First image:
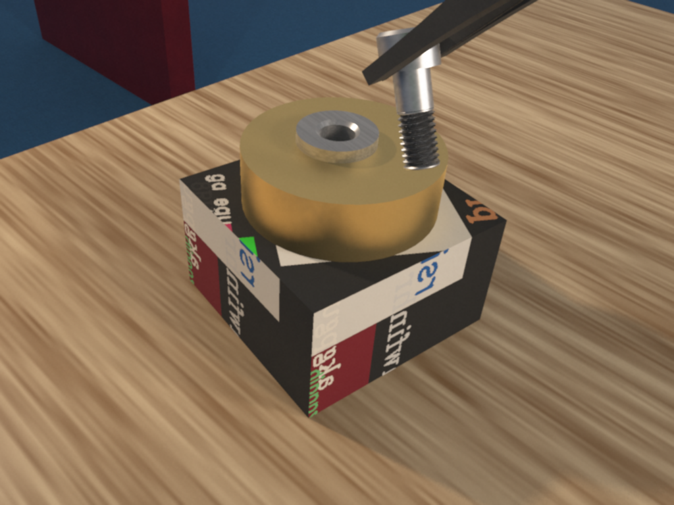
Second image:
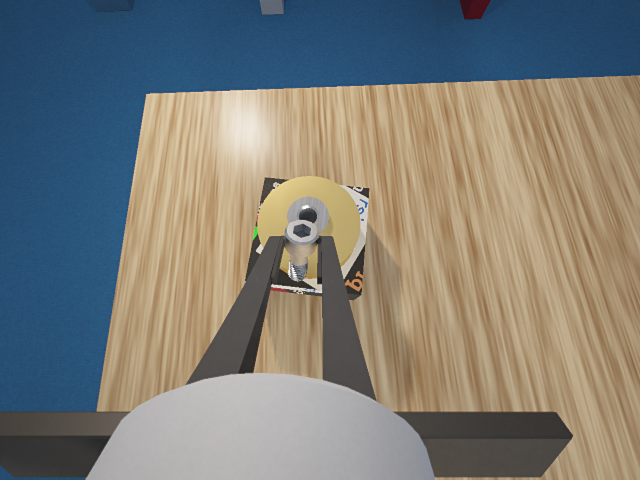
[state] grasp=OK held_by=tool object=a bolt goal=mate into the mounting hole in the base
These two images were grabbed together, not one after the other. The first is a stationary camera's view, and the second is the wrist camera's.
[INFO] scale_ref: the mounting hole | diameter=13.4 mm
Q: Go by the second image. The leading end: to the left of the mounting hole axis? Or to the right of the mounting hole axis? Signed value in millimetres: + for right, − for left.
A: -15.3

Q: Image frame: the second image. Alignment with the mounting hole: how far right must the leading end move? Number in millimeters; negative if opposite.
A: 15.3

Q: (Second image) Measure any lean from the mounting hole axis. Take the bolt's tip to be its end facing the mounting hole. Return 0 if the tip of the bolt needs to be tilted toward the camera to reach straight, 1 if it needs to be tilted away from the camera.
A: 1

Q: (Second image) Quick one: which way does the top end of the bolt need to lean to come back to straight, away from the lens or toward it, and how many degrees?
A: Toward the lens, 22.5°

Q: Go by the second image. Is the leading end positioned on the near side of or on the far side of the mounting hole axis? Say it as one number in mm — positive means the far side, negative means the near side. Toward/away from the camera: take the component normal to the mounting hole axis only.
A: -41.5

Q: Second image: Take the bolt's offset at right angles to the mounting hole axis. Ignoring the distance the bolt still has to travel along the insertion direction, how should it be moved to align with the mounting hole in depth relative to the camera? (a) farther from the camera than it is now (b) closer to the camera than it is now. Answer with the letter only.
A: a
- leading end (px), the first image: [421, 166]
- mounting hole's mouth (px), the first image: [337, 130]
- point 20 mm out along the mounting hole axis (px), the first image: [341, 78]
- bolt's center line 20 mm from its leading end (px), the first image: [414, 102]
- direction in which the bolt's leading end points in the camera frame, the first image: [0.15, 0.95, 0.29]
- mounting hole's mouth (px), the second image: [307, 215]
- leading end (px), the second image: [297, 273]
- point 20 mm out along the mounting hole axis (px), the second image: [306, 204]
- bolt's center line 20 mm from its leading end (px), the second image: [299, 255]
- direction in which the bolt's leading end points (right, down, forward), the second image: [-0.12, 0.65, 0.75]
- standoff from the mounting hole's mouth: 8.2 mm
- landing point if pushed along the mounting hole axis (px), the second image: [298, 275]
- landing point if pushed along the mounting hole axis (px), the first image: [418, 188]

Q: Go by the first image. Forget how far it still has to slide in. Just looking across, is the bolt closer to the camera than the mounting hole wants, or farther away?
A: closer

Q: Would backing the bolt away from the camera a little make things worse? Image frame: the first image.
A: No
